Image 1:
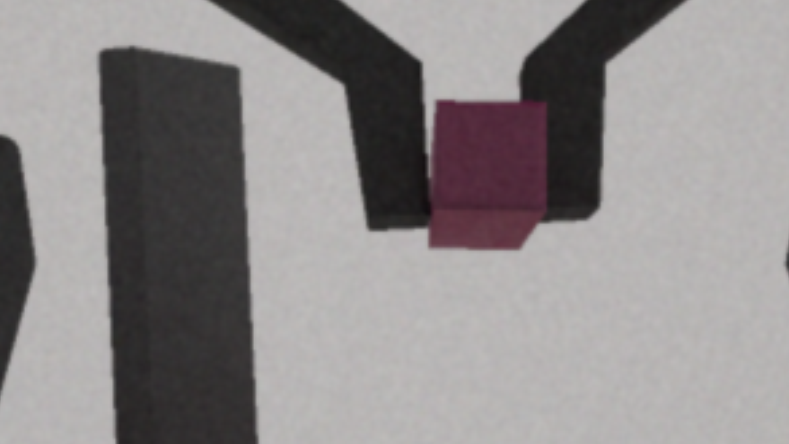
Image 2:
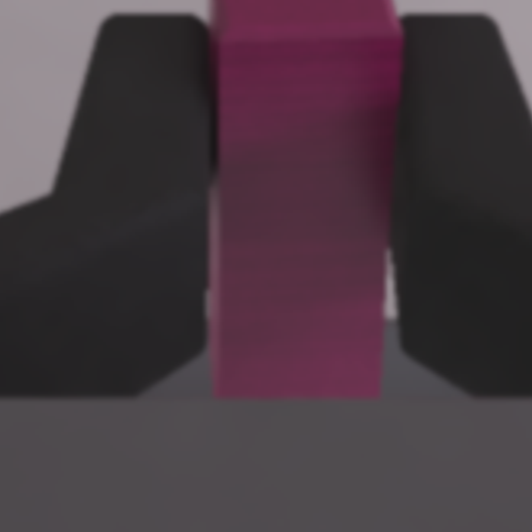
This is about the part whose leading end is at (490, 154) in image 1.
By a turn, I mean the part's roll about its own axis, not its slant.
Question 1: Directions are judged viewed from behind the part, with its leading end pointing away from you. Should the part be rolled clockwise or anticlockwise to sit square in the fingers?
clockwise
